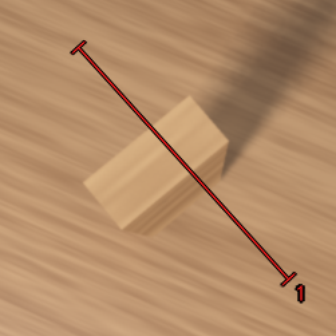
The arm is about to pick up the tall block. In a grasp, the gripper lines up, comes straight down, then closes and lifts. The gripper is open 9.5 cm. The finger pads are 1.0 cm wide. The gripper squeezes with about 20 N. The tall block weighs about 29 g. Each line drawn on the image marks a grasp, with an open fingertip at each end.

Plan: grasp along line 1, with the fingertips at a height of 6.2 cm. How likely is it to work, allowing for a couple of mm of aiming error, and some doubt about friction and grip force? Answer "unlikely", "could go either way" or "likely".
likely
